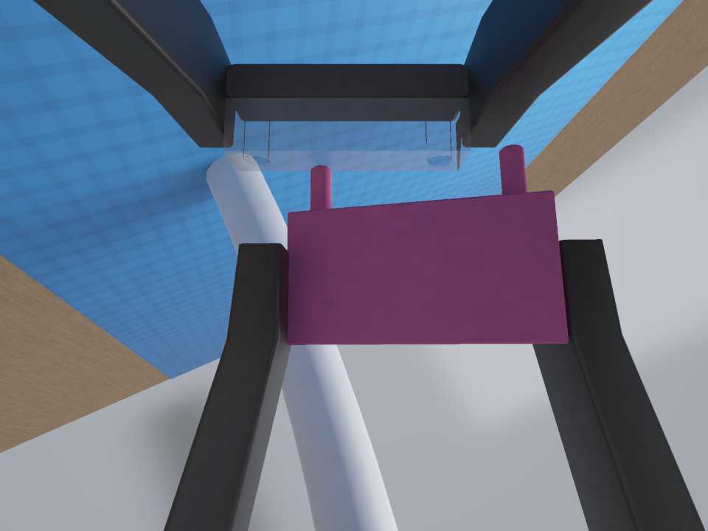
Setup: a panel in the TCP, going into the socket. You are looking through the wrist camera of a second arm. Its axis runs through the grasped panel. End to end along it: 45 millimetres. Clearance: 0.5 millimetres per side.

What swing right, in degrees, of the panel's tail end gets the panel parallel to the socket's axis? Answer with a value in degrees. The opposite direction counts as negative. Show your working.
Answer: Leading end at (411, 159)
30 mm back along its center line: (415, 278)
If it were straight, that would be at (413, 278)
The difference has a component of 1.7 px right
At about 4.22 px/mm, that's 1.7 / 4.22 = 0.4 mm
Its tail end leans asin(0.4 / 30) = 1° that way, so its leading end points left
Answer: -1
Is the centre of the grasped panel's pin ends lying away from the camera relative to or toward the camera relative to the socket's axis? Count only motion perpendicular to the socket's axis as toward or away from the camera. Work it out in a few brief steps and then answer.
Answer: Leading end at (411, 159), socket at (347, 161)
Gap along the axis ≈ 0.5 mm
Pushed straight in, it lands at (411, 157)
Its miss has a component of 2.8 px toward the camera
Scale that way ≈ 1.62 px/mm
Offset = 2.8 / 1.62 = 1.7 mm
Answer: toward
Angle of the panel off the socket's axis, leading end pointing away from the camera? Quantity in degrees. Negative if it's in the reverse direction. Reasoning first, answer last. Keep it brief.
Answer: If it were straight, the panel would be seen about 67° from end-on
It's seen about 66° from end-on
Its tail end leans 67 - 66 = 1° toward the camera, so its leading end points away from the camera
Answer: 1
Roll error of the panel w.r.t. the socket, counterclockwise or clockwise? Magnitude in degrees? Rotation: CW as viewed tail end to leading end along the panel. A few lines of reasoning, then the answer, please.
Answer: Across its leading end, its midline runs from (311, 169) to (522, 147)
Matched to the socket, that would run from (306, 160) to (515, 157)
So it's rolled about 13° counterclockwise
Answer: 13° counterclockwise
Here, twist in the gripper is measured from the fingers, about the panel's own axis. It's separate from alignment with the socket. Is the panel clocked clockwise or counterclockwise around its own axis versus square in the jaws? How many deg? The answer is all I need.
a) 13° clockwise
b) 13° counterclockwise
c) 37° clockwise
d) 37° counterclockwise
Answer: b
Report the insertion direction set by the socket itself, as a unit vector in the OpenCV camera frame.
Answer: [0.00, -0.99, 0.15]
